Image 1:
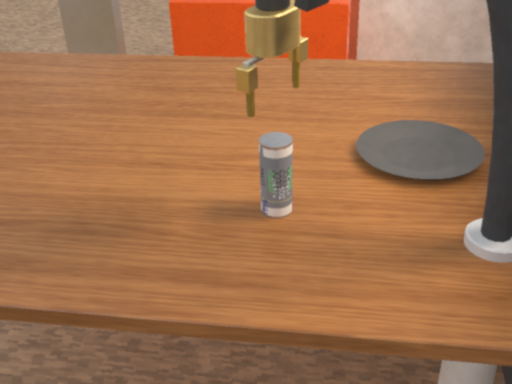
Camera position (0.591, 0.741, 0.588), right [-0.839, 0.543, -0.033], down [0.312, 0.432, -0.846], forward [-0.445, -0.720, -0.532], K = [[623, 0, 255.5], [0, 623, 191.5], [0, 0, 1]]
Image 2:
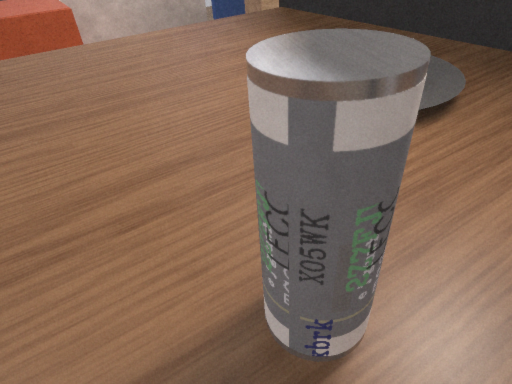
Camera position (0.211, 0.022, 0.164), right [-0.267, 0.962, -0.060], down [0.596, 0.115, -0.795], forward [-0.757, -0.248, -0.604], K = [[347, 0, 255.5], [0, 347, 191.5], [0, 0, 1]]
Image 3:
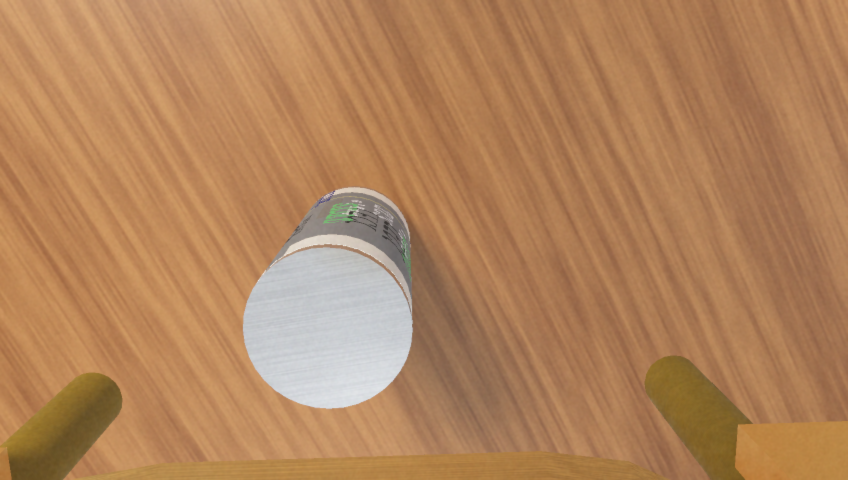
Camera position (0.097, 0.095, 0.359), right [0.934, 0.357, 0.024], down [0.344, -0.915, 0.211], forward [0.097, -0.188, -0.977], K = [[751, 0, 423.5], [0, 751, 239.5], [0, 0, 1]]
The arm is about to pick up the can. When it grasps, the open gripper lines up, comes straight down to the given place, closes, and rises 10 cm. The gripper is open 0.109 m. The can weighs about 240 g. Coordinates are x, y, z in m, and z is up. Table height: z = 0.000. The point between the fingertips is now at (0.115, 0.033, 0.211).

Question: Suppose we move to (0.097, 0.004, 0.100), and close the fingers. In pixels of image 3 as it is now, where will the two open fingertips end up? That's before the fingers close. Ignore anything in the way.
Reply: (163, 323) and (467, 314)

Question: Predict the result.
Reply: It's held firmly, and lifts cleanly.

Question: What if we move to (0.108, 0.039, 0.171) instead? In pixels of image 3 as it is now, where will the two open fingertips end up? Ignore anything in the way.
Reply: (160, 303) and (579, 292)
